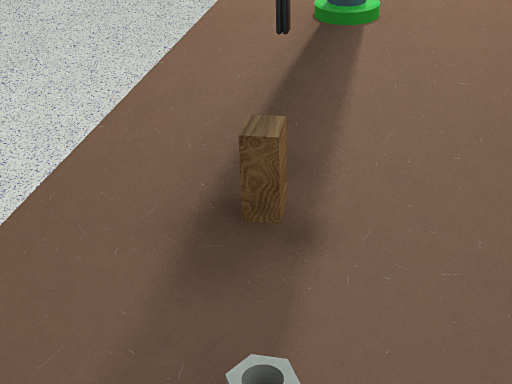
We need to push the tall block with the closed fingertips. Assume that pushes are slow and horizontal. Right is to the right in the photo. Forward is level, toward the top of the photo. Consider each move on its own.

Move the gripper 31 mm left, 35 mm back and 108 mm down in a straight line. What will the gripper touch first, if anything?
The tall block

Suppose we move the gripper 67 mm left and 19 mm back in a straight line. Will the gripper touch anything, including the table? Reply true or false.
false

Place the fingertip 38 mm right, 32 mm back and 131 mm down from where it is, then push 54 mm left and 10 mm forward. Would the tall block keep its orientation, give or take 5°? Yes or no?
No
